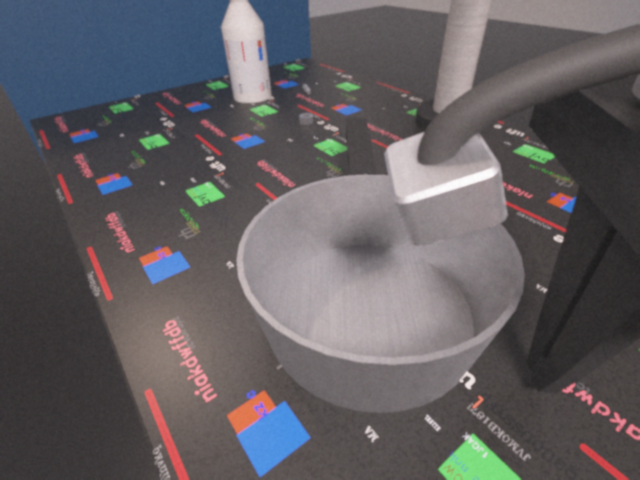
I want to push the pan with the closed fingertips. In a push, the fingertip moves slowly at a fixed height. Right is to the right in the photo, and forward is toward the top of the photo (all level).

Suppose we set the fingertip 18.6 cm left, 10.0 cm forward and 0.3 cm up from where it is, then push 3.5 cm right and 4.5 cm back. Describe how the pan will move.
It slides, and turns counterclockwise by about 20° (seen from above).
